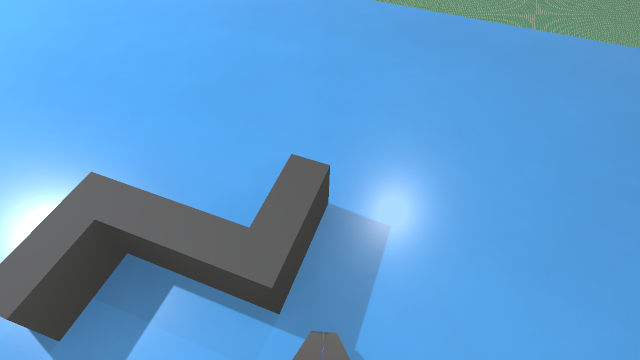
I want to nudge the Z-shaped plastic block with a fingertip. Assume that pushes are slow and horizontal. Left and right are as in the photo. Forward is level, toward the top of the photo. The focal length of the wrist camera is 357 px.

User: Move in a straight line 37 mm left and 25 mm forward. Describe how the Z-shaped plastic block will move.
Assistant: It slides along with almost no turn.

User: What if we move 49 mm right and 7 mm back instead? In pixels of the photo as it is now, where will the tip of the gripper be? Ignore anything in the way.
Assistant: [454, 359]

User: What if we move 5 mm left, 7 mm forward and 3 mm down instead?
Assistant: [310, 324]
